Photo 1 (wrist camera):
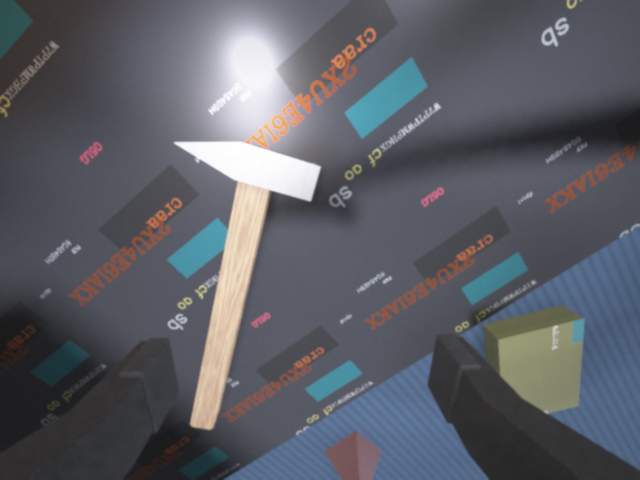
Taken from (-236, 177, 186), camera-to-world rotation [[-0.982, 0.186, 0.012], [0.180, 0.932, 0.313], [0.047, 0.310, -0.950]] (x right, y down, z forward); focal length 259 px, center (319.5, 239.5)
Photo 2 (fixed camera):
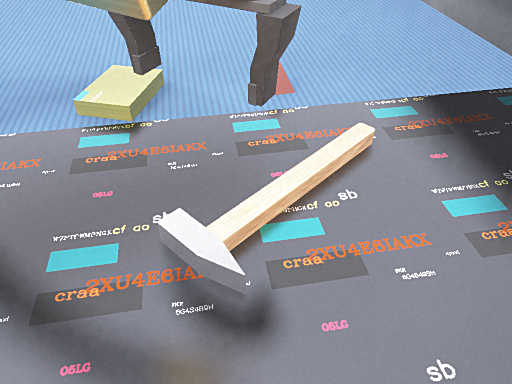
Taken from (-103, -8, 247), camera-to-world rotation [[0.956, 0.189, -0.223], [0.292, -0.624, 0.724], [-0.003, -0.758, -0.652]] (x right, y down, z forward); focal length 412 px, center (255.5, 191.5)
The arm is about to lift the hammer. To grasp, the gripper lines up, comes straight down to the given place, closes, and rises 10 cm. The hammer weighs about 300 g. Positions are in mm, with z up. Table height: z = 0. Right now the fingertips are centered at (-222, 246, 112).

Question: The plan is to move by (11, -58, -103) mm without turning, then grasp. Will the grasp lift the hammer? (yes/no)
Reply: yes

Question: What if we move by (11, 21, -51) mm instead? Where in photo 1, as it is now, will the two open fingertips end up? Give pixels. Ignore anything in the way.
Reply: (212, 328) and (373, 326)

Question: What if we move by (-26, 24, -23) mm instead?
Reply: (273, 356) and (464, 352)
